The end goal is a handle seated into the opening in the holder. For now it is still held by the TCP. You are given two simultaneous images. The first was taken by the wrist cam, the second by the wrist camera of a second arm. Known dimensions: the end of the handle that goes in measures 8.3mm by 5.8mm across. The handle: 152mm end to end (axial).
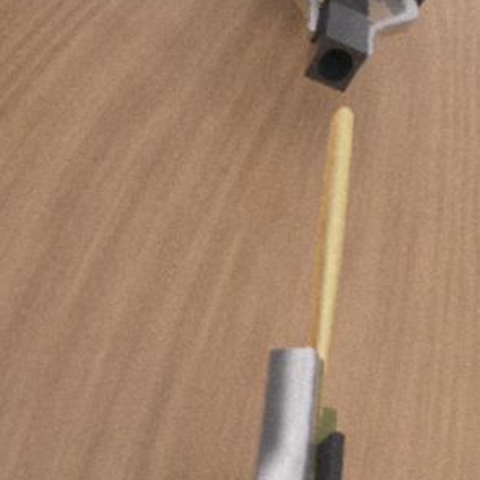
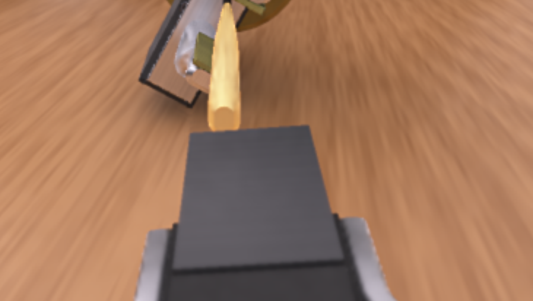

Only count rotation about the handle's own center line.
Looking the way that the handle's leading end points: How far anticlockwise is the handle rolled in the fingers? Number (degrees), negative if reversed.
-30
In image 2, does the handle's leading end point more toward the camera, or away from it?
toward
